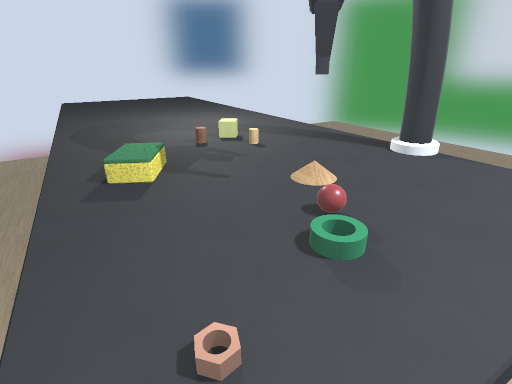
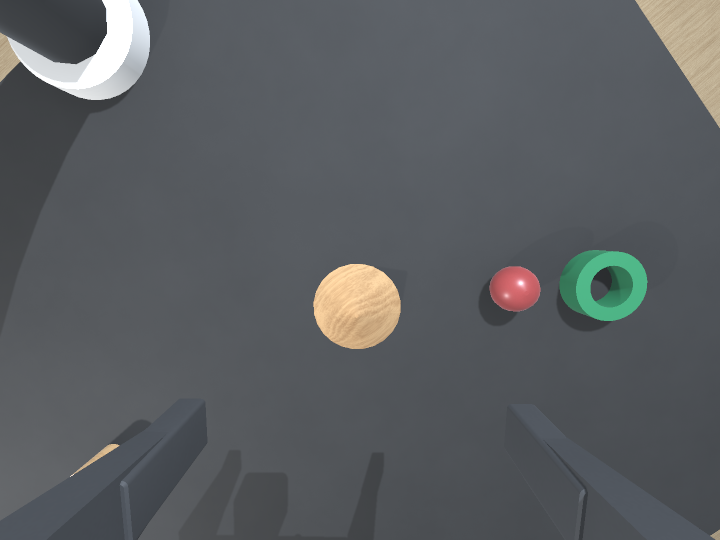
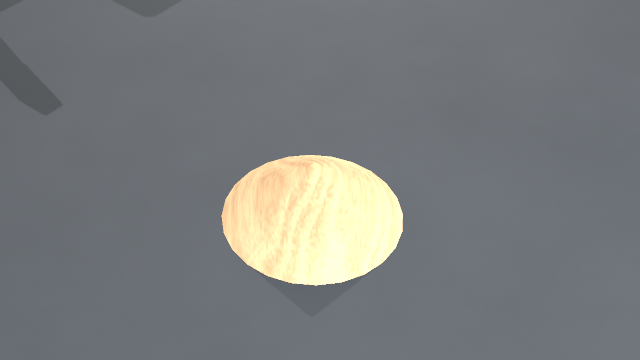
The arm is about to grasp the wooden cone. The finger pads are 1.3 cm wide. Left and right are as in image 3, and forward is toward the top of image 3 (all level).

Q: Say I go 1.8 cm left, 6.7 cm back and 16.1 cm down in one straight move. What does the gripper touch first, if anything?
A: The ball
